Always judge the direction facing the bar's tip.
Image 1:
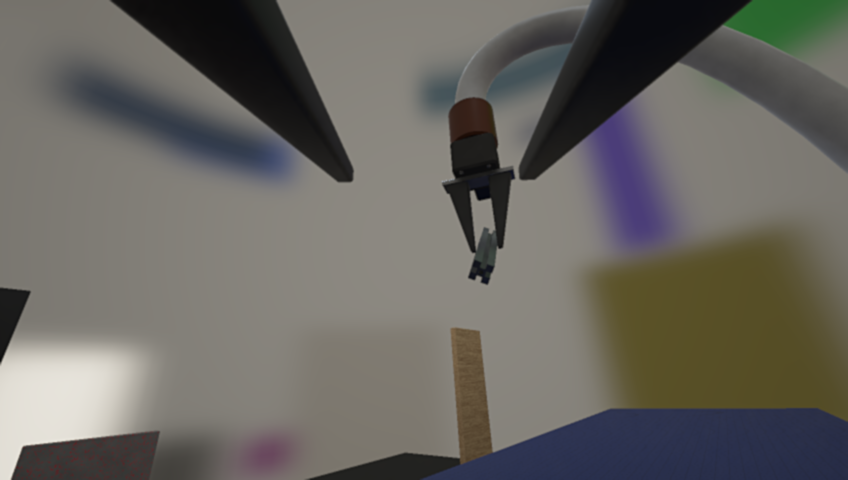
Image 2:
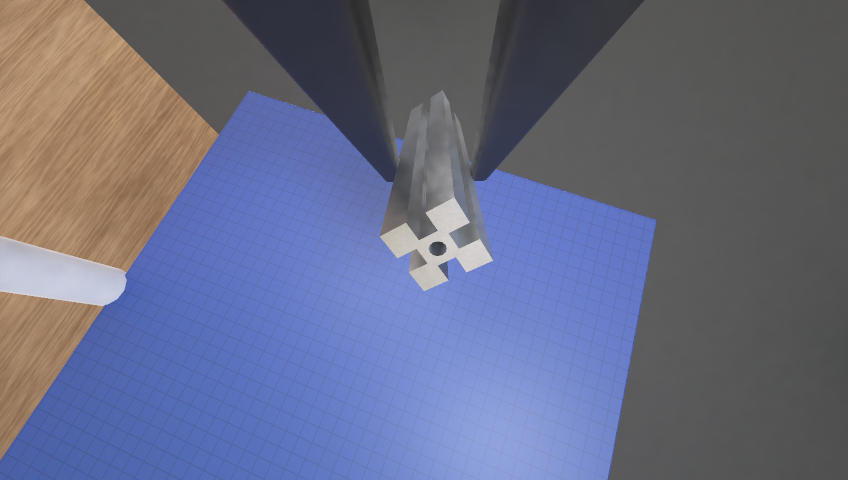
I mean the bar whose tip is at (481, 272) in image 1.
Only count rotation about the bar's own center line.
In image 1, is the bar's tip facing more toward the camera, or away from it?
toward
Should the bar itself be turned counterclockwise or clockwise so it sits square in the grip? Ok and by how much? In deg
counterclockwise, 30 deg
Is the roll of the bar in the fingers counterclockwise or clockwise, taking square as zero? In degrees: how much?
clockwise, 30 deg
